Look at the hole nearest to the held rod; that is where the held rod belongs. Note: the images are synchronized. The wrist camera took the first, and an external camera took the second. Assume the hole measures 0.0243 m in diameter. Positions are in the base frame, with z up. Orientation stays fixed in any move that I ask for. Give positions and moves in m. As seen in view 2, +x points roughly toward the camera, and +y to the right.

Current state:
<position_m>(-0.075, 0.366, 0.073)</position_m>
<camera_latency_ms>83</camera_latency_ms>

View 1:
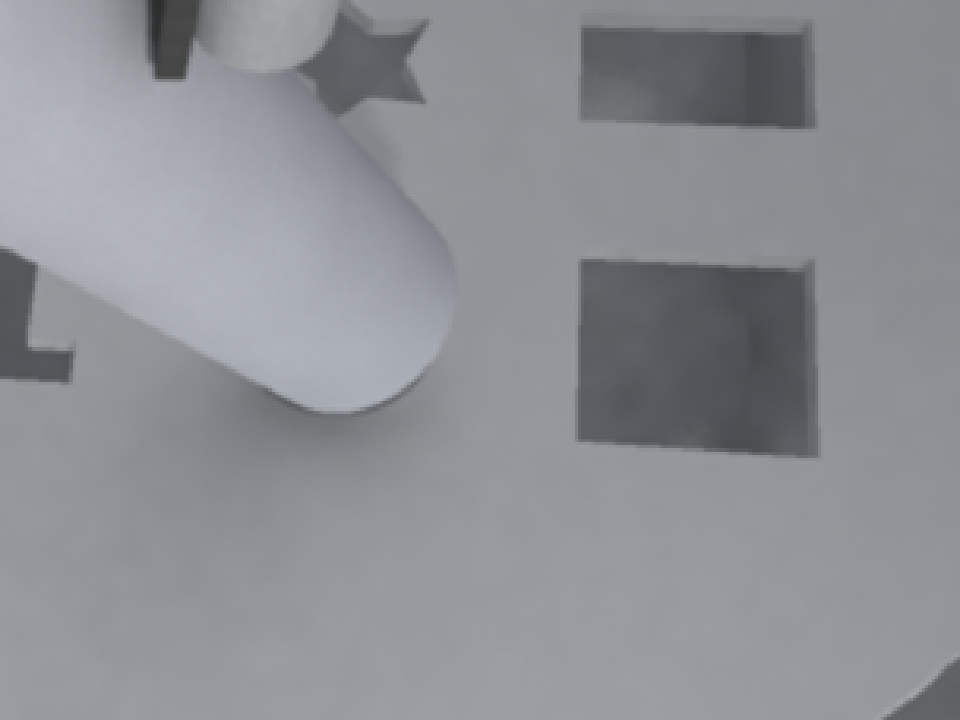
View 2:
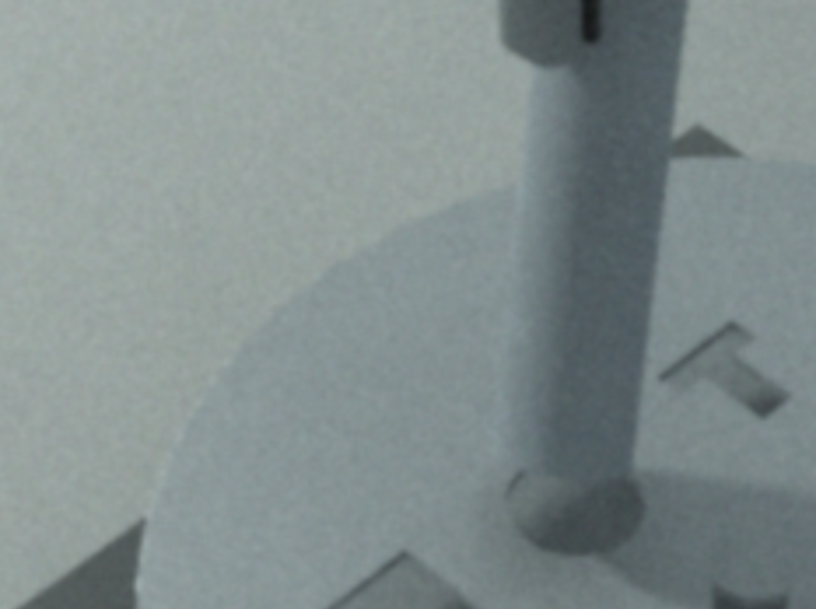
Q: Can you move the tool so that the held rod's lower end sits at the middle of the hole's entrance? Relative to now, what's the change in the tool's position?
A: (0.002, 0.003, -0.009)
